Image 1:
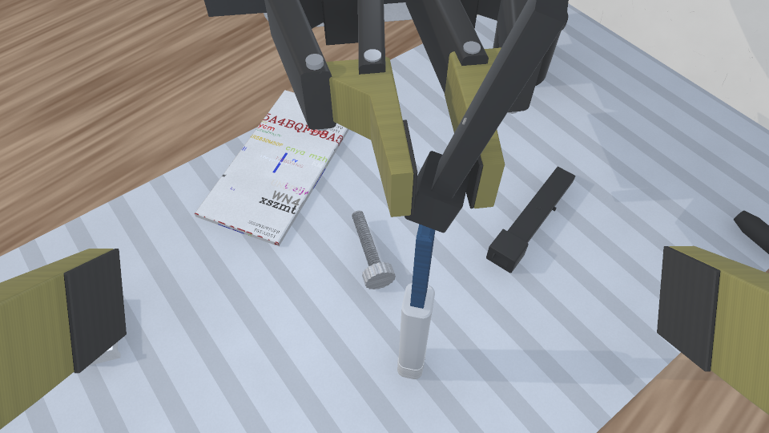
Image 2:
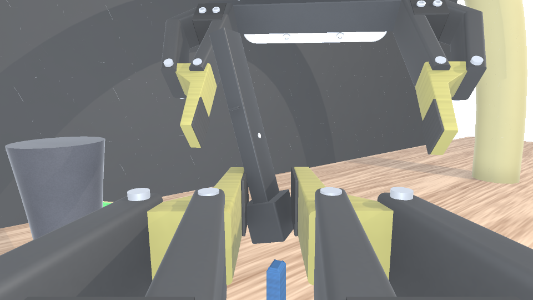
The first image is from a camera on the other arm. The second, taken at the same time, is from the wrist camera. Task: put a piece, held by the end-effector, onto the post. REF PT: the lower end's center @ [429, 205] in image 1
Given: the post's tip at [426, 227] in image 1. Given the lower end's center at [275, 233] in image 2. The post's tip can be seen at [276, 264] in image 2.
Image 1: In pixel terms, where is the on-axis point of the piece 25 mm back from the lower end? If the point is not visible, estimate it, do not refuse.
[464, 147]
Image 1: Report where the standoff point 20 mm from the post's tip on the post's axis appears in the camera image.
[431, 182]
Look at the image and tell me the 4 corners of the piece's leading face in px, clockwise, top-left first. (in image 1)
[415, 177], [454, 192], [444, 234], [403, 218]
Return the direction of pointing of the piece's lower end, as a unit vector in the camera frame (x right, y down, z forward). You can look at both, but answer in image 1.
[-0.25, 0.51, 0.82]
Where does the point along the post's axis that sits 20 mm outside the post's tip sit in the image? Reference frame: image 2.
[276, 206]
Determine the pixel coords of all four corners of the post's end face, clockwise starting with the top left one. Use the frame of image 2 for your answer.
[274, 258], [284, 260], [278, 270], [267, 268]
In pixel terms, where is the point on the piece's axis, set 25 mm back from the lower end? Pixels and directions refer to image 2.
[257, 159]
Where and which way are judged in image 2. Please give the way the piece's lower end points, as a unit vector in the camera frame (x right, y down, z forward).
[0.24, 0.97, 0.08]
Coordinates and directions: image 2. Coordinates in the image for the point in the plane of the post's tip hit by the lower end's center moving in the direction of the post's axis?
[275, 263]
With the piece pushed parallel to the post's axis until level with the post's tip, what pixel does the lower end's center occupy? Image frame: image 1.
[427, 228]
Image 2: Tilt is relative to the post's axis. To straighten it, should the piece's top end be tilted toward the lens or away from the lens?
Toward the lens, 4.9 degrees.
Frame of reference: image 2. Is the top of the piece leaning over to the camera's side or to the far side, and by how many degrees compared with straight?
To the far side, 4.9 degrees.
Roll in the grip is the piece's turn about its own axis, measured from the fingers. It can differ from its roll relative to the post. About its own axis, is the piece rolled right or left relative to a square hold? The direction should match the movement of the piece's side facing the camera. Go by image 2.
left
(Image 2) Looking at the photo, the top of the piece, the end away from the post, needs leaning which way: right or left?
right
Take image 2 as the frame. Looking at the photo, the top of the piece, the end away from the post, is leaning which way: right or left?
left
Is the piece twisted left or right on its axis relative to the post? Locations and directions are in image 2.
left
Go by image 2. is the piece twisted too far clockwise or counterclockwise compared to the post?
clockwise
